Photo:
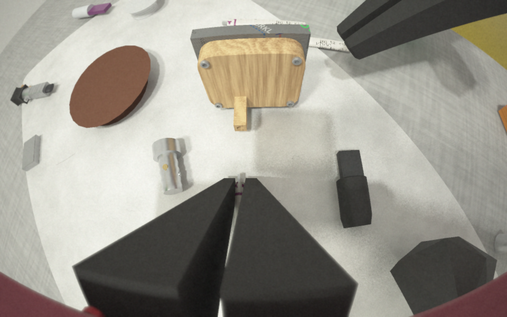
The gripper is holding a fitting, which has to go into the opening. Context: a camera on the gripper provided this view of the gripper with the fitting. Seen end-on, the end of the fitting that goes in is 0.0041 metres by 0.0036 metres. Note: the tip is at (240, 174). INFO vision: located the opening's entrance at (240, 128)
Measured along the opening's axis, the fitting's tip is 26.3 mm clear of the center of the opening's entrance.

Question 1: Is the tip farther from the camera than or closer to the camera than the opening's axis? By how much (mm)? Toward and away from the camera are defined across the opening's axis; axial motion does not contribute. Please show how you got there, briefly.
Tip at (240, 174), opening at (240, 128)
Gap along the axis ≈ 26.3 mm
Pushed straight in, it lands at (241, 135)
Its miss has a component of 7.7 px farther from the camera
Scale that way ≈ 0.69 px/mm
Offset = 7.7 / 0.69 = 11.2 mm
=> Farther, 11.2 mm
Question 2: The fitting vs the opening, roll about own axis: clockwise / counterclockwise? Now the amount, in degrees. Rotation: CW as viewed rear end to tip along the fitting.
Can't tell exactly from this view: somewhere between 55 degrees clockwise and 15 degrees counterclockwise. A closer look or another angle would help.
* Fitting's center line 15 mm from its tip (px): (240, 198)
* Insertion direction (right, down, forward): [0.00, -0.94, 0.33]
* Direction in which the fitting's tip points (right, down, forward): [0.00, -0.94, 0.33]
